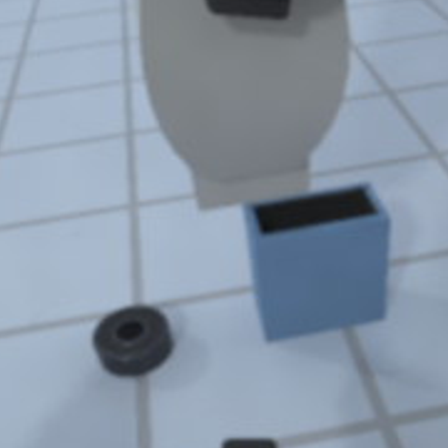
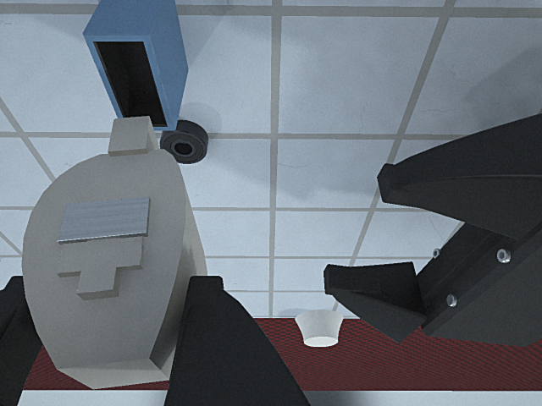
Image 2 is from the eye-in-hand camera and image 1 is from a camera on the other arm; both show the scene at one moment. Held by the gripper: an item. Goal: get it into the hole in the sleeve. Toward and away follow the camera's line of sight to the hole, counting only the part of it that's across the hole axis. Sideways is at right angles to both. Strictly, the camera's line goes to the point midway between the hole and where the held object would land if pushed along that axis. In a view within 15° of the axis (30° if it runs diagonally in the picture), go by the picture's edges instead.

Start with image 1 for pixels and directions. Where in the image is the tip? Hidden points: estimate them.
x=250, y=189
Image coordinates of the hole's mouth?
x=314, y=210
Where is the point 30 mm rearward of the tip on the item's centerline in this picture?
x=238, y=67
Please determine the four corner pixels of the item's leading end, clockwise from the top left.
x=196, y=186, x=297, y=169, x=306, y=192, x=201, y=211
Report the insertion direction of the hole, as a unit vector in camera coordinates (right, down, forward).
[0.08, 0.73, 0.68]
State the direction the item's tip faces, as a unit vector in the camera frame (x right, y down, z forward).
[0.06, 0.64, 0.76]
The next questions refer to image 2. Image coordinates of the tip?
x=144, y=148
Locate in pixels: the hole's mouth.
x=134, y=88
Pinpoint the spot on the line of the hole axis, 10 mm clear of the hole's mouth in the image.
x=126, y=111
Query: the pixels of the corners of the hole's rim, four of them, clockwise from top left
x=95, y=43, x=141, y=43, x=165, y=125, x=127, y=125
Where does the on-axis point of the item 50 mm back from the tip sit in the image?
x=126, y=303
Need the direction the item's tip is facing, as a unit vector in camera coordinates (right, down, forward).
[-0.12, -0.80, 0.59]
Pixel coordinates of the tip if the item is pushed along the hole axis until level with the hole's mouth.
x=149, y=127
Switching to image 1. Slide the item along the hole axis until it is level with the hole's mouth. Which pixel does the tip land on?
x=254, y=222
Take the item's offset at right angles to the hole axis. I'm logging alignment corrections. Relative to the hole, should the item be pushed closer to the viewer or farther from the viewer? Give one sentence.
It should be pushed farther from the viewer.
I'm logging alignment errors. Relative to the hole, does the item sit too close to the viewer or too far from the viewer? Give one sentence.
It sits too close to the viewer.
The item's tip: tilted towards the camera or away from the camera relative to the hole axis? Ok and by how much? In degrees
away, 7 degrees
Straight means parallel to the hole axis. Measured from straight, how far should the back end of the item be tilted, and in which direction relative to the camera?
7°, away from the camera
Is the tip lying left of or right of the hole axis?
left
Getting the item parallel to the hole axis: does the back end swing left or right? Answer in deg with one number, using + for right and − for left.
-1
